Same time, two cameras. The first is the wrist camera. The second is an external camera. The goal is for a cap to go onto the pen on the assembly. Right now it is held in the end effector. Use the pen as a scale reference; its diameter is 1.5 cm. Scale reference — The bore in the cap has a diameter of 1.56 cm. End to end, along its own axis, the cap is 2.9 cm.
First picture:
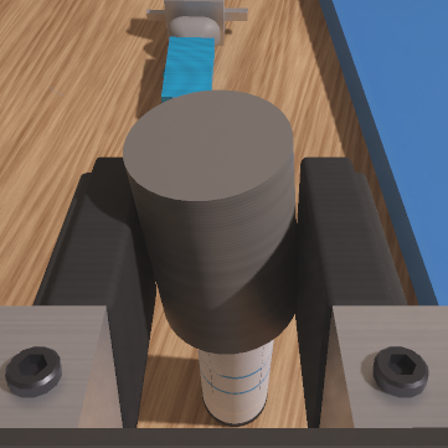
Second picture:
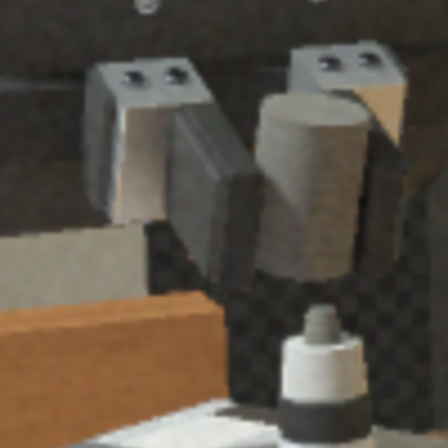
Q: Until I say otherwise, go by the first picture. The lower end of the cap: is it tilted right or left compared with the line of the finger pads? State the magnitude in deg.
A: right, 5°
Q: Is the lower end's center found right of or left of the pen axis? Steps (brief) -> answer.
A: Lower end at (230, 294), pen at (235, 234)
Gap along the axis ≈ 6.2 mm
Pushed straight on, it lands at (231, 313)
Its miss has a component of 4.6 px left
Scale that way ≈ 6.4 px/mm
Offset = 4.6 / 6.4 = 0.7 mm
=> left
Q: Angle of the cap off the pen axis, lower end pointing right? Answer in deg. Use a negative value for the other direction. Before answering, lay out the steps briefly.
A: Lower end at (230, 294)
20 mm back along its center line: (215, 195)
If it were straight, that would be at (230, 219)
The difference has a component of 14.8 px left
At about 8.33 px/mm, that's 14.8 / 8.33 = 1.8 mm
Its top leans asin(1.8 / 20) = 5° that way, so its lower end points right
=> 5
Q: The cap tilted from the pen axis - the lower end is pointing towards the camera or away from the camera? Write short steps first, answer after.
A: If it were straight, the cap would be seen about 26° from end-on
It's seen about 37° from end-on
Its top leans 37 - 26 = 11° away from the camera, so its lower end points towards the camera
=> towards
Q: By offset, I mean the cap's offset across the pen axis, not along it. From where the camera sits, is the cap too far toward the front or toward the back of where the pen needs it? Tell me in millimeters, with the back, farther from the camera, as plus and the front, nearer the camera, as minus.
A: -13.6 mm
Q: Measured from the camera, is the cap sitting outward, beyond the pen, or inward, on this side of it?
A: Inward
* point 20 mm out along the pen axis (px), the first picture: (235, 159)
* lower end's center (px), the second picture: (297, 261)
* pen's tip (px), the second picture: (321, 309)
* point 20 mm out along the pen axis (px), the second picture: (318, 197)
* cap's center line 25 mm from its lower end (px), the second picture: (313, 129)
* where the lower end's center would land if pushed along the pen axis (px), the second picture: (298, 295)
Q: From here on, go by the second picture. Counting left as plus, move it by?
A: -4.1 mm
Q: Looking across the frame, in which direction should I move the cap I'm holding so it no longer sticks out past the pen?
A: To the right.
